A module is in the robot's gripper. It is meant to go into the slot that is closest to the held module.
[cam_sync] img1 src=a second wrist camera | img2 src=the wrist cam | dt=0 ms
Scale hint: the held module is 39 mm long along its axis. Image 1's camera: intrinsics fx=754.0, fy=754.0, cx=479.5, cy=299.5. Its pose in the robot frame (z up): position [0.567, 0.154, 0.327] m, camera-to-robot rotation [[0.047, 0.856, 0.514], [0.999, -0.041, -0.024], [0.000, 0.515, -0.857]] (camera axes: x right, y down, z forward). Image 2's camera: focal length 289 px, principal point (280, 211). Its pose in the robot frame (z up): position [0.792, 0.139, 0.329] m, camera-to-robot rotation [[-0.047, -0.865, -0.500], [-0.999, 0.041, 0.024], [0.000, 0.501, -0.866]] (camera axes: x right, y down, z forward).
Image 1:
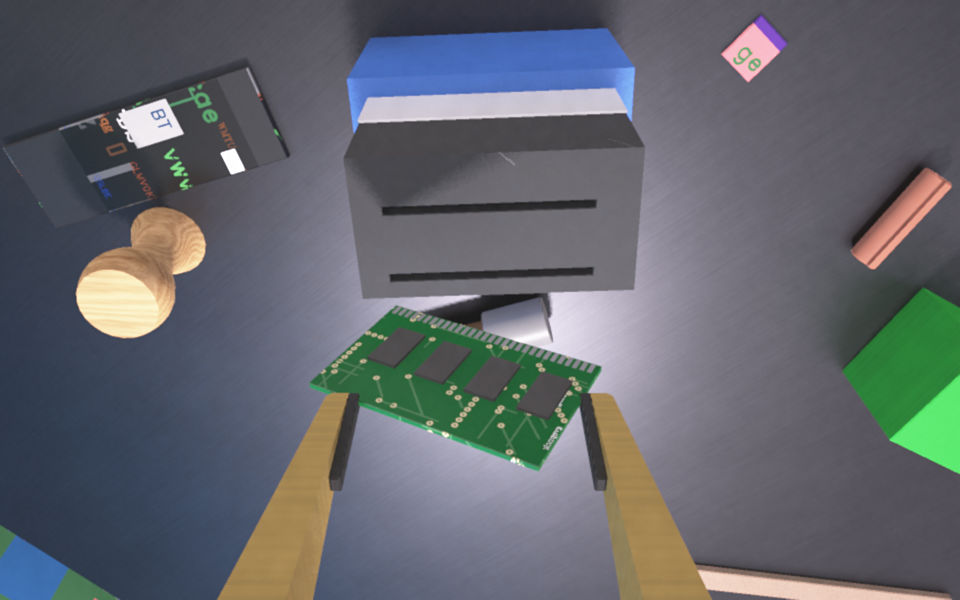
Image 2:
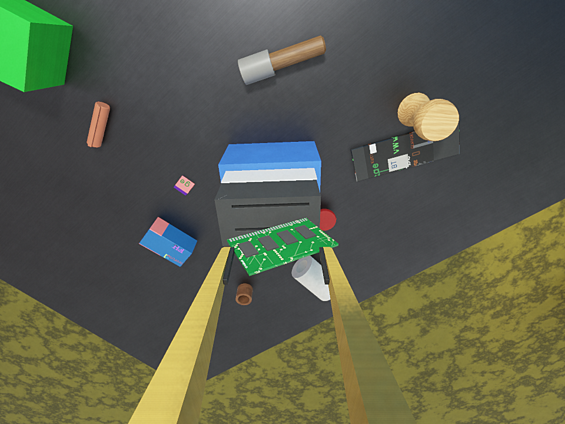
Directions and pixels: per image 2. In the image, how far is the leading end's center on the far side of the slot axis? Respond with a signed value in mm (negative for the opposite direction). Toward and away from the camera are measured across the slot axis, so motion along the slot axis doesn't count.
0.0
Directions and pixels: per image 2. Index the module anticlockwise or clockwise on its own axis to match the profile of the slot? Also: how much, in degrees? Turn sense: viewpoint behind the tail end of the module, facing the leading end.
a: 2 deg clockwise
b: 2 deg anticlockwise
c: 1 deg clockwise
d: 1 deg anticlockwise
b
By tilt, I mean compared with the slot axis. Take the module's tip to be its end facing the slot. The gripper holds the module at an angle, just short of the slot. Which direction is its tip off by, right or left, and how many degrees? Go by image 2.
Left, 28 degrees
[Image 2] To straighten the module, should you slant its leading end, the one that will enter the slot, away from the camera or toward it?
toward
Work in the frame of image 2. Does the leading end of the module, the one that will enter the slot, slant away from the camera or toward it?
away
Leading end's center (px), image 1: (492, 335)
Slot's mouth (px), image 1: (491, 274)
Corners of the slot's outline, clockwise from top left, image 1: (389, 274), (593, 267), (592, 274), (390, 281)
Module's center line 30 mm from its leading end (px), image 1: (436, 401)
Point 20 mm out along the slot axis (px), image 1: (492, 308)
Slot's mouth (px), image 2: (270, 205)
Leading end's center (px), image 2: (268, 228)
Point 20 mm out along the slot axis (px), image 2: (269, 218)
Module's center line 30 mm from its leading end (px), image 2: (289, 250)
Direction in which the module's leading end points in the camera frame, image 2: [-0.47, -0.41, 0.78]
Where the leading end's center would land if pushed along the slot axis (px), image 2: (270, 205)
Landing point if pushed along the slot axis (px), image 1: (491, 274)
